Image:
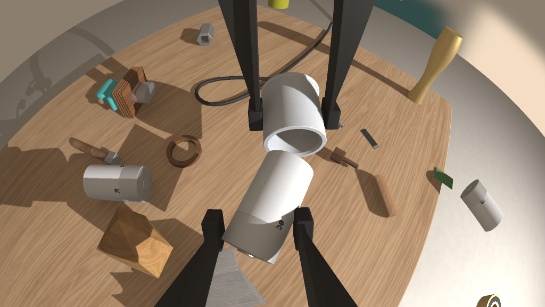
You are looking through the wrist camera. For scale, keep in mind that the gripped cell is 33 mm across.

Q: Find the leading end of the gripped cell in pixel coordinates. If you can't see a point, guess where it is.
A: [289, 165]
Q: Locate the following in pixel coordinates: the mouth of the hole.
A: [295, 144]
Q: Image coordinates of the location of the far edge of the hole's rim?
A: [295, 155]
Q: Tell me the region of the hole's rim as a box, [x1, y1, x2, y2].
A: [270, 130, 319, 155]
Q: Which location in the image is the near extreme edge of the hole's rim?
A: [294, 130]
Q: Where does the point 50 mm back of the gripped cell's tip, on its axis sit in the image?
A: [255, 235]
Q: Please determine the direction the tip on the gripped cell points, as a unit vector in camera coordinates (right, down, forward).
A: [0.42, -0.79, 0.45]
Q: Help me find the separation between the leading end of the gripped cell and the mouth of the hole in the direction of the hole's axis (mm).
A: 14.8 mm
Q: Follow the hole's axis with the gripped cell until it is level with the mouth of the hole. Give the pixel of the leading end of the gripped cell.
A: [288, 145]
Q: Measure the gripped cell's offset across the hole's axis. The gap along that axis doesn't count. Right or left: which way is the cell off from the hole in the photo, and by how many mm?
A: Left, 4.6 mm
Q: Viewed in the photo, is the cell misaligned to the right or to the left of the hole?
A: Left
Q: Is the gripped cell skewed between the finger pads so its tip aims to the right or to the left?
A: right
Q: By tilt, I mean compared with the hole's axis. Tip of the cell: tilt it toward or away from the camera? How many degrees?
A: Toward, 5°
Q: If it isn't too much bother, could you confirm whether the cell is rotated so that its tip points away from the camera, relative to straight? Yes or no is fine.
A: Yes
